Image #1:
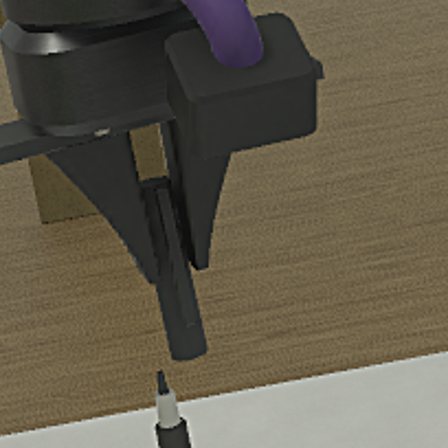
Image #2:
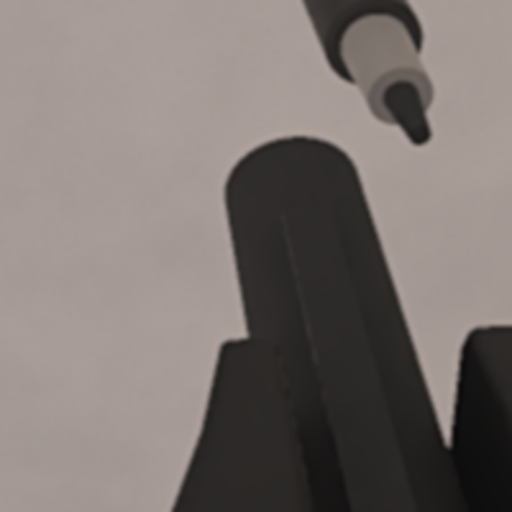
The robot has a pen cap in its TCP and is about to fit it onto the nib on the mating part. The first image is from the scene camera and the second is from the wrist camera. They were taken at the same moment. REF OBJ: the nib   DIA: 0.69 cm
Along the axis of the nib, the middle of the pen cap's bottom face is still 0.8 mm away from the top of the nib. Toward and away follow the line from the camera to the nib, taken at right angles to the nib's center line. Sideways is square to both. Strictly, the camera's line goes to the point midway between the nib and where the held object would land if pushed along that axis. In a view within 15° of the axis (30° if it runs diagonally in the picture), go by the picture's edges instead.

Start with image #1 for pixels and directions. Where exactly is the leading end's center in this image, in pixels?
[189, 354]
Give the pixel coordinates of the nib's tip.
[159, 371]
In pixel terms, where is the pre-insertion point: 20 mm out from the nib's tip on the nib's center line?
[147, 313]
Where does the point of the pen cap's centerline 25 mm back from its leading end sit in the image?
[173, 280]
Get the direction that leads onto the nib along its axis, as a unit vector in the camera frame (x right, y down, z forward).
[0.17, 0.96, 0.22]
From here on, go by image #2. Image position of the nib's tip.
[420, 135]
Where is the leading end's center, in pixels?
[291, 188]
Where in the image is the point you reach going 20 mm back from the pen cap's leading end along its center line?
[333, 360]
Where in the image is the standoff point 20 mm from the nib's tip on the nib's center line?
[491, 277]
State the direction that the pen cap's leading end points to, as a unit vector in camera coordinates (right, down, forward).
[-0.04, -0.53, 0.85]
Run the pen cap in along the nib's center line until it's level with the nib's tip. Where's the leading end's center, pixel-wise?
[289, 183]
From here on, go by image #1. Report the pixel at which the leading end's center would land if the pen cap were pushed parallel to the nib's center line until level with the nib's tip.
[190, 356]
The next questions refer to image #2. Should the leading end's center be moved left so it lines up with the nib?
No
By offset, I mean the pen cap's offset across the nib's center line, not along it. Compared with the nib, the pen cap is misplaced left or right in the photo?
Left
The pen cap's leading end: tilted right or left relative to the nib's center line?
Right
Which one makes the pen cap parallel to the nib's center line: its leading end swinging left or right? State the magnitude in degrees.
2 degrees left
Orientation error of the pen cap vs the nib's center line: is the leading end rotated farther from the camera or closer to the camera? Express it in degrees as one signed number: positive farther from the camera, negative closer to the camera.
-6
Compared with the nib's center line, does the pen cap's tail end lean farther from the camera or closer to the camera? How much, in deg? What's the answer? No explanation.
6 degrees farther
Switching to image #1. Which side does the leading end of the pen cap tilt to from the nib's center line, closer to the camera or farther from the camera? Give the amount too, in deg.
6 degrees closer
